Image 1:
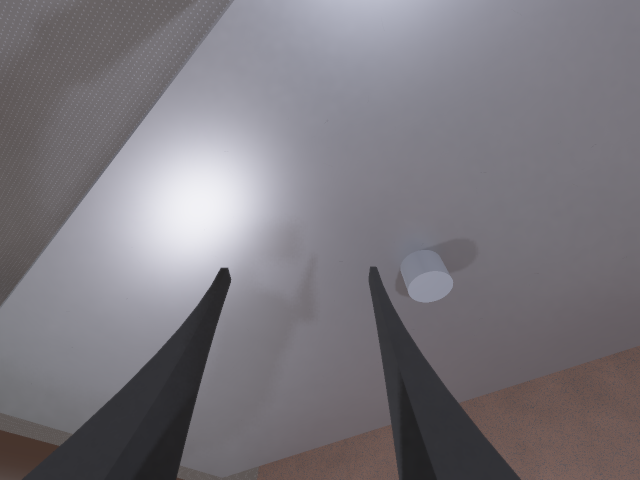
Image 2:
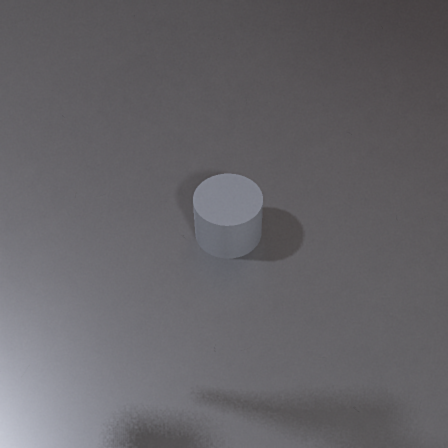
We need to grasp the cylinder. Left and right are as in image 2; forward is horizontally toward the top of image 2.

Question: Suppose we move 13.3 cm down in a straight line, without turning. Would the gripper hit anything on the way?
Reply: No.
